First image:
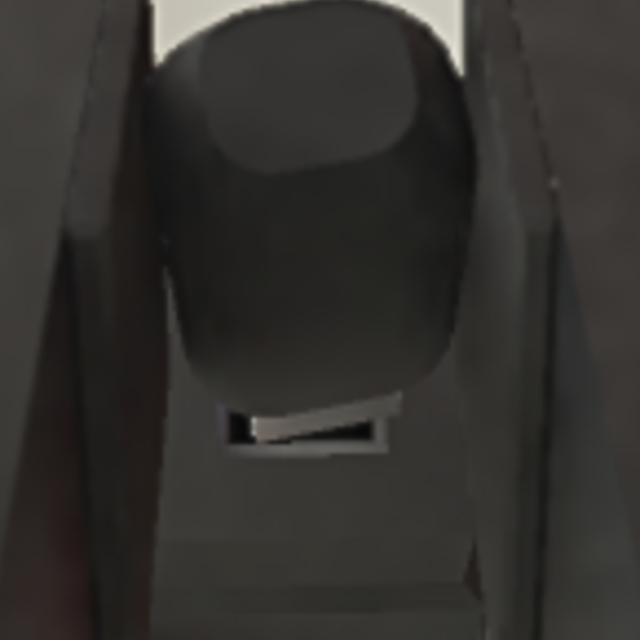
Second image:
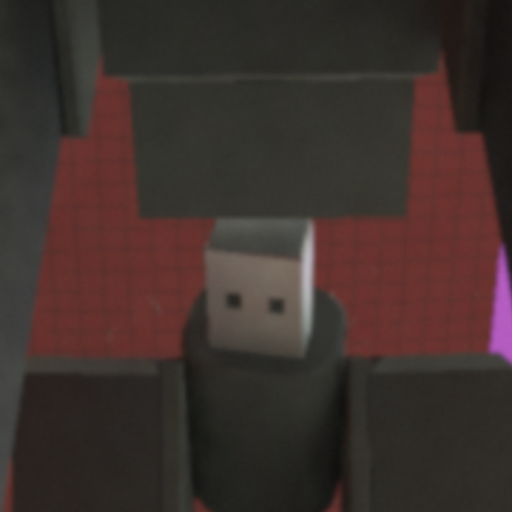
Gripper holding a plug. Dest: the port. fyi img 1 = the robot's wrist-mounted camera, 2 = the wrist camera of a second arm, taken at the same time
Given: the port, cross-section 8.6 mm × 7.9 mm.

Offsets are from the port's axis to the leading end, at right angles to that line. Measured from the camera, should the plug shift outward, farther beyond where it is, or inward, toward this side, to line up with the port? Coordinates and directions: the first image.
Outward
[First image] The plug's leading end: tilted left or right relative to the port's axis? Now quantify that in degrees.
0°
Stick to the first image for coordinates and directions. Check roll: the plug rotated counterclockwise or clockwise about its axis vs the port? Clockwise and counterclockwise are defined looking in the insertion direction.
Counterclockwise
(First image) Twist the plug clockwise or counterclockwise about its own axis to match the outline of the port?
Clockwise
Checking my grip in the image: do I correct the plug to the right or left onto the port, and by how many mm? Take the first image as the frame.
Left, 0.8 mm
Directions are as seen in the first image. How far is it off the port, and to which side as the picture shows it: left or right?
0.8 mm to the right
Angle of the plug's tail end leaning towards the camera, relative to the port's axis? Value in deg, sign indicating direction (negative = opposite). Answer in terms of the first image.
0
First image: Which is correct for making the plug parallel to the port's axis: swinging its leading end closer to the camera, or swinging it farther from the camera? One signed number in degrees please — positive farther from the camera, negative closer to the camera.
0
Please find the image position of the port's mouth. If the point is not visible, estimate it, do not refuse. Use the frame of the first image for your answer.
(300,378)
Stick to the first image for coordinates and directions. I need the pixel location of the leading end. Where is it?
(314,367)
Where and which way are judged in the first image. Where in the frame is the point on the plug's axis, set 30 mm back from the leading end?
(309,164)
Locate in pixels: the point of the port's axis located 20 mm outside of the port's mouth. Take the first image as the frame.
(297,263)
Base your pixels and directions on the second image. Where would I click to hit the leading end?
(262,223)
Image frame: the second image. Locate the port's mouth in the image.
(271,138)
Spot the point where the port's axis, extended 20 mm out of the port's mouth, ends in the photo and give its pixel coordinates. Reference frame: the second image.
(273,313)
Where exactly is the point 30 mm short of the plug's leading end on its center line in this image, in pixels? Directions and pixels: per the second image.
(266,454)
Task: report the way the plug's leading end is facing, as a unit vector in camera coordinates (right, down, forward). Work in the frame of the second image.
[-0.02, -0.88, -0.48]
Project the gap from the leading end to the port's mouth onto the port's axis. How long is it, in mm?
7.6 mm
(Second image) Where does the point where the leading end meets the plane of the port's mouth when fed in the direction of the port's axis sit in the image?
(261,151)
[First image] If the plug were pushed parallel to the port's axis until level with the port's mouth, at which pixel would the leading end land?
(315,406)
